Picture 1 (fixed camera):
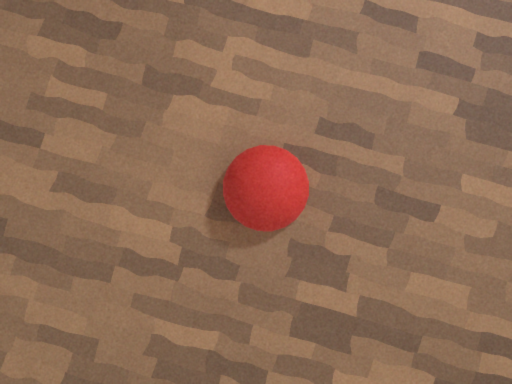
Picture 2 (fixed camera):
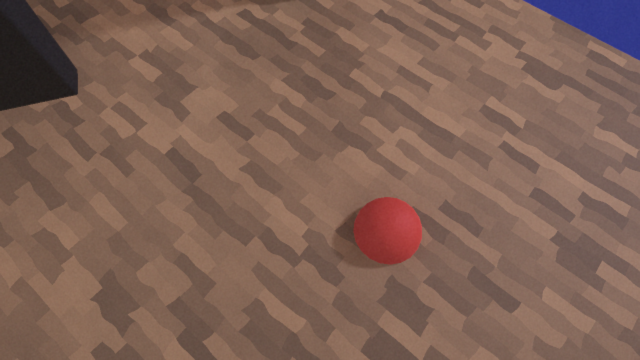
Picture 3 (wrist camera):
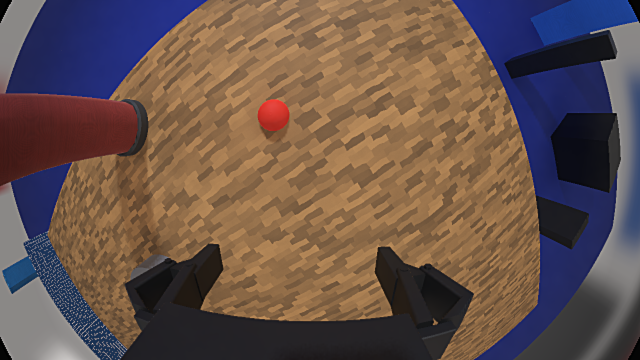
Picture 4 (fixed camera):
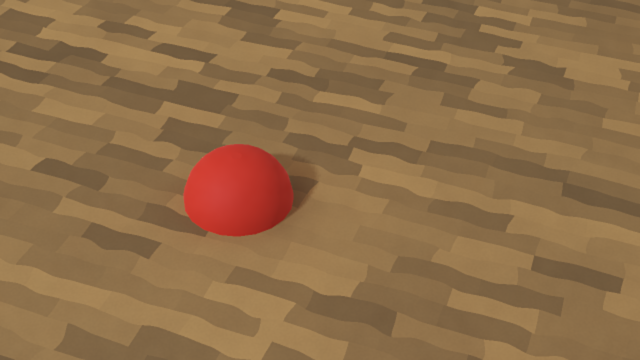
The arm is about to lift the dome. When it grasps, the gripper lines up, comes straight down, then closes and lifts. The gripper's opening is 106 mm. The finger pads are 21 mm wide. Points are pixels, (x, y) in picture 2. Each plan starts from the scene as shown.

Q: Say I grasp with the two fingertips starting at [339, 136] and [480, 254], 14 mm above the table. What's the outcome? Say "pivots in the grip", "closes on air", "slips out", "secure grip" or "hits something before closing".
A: slips out

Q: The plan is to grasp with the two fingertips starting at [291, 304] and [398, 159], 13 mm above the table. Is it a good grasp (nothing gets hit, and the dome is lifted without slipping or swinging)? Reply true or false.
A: false
